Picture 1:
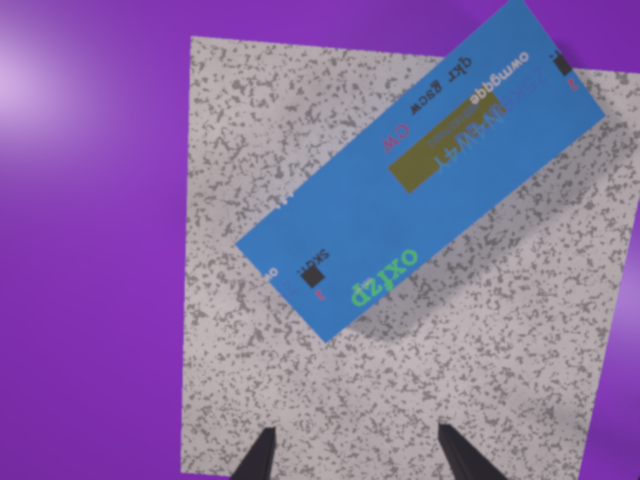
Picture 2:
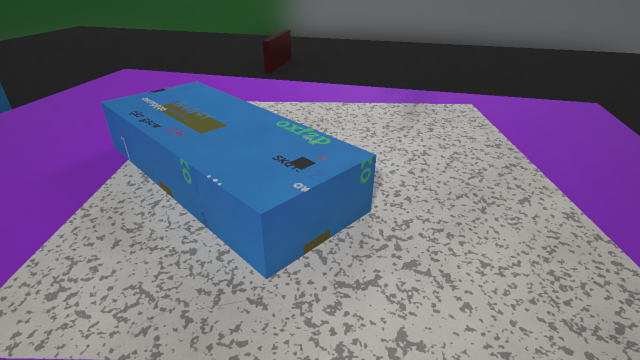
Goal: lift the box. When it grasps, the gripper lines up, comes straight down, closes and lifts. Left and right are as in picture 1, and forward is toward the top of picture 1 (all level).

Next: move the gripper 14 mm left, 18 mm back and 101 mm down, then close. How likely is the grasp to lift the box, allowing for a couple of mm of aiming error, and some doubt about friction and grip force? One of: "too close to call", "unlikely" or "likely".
unlikely

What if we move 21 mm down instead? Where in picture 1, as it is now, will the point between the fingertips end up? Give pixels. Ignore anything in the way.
(352, 398)
